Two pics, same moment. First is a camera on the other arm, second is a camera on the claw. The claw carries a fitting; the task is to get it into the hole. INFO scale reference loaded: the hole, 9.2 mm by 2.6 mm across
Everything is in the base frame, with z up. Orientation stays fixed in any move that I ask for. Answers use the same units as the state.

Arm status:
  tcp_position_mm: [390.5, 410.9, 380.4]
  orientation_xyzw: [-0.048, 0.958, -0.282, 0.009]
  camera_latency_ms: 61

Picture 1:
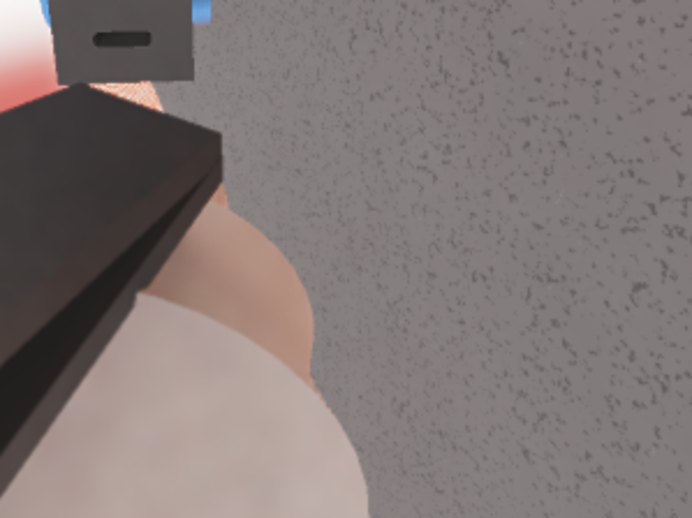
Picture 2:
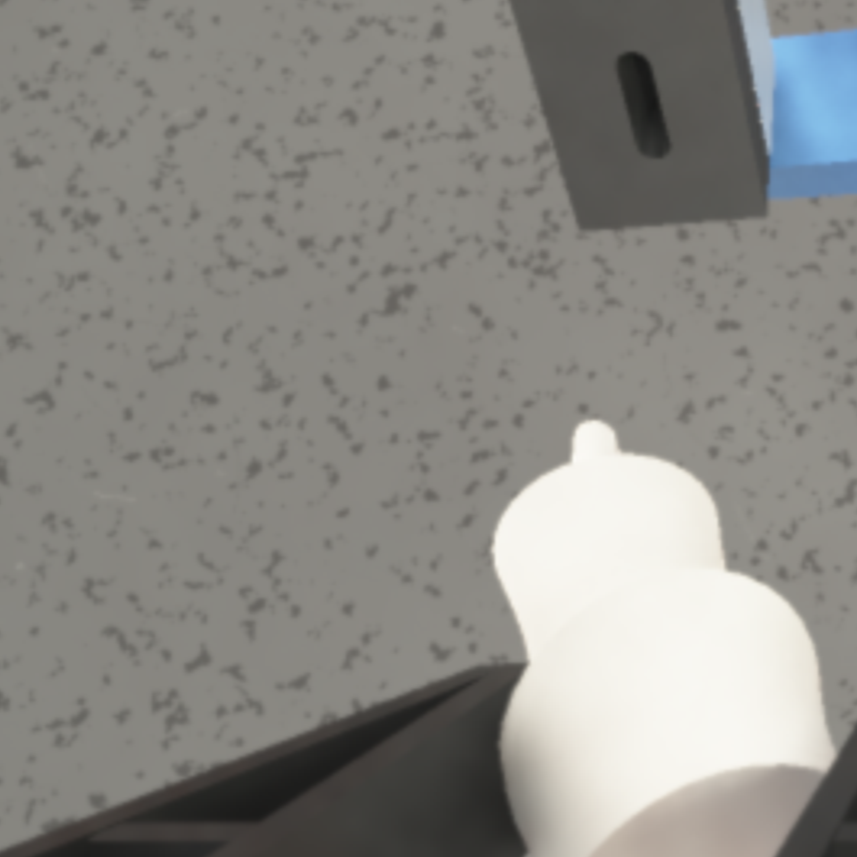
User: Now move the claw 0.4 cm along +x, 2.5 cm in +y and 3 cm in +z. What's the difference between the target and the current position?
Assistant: [4.0, 25.0, 30.0]
